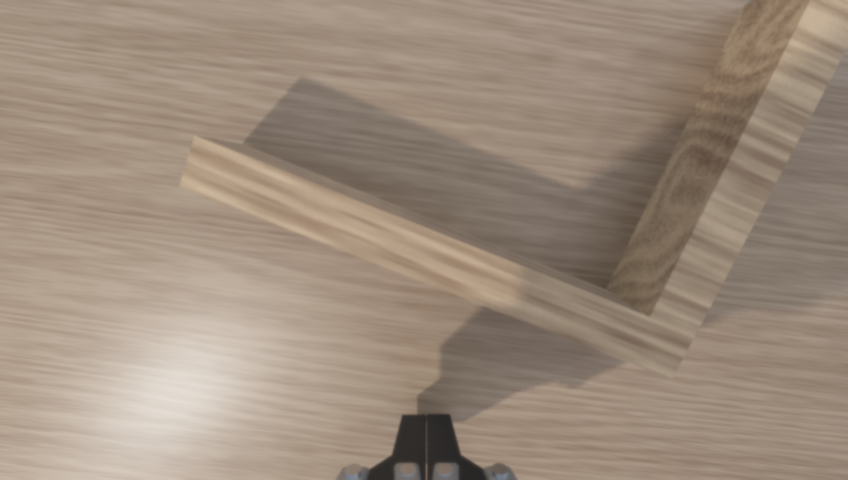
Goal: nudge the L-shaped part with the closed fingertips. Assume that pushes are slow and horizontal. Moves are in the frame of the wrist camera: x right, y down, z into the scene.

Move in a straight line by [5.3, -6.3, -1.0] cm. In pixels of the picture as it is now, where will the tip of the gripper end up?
[585, 252]

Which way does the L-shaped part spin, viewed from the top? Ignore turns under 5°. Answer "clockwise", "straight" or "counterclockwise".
counterclockwise

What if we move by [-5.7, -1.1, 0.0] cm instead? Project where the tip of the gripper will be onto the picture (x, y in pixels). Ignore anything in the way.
[264, 397]
